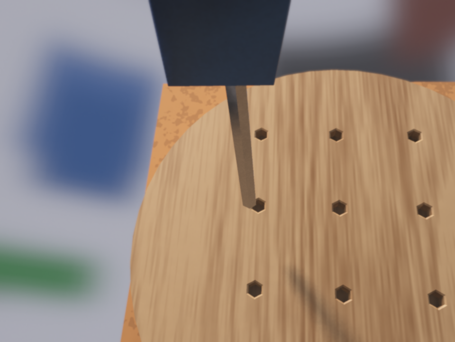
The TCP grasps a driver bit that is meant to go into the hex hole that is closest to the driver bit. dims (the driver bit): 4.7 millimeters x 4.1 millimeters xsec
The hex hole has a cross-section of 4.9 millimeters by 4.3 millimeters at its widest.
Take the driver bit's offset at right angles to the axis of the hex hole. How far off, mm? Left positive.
2.7 mm
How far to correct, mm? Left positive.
-2.7 mm
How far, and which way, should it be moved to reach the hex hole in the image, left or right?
2.7 mm right
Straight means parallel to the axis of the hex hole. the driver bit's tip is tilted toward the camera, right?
yes
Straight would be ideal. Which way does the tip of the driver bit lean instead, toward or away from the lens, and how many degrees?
Toward the lens, 5°
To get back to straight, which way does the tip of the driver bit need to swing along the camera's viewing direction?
Away from the camera
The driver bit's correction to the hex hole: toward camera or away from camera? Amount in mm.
Away from camera, 4.0 mm.
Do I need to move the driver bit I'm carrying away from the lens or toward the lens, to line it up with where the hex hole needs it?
I need to move it away from the lens.
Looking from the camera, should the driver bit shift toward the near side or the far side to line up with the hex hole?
Far side
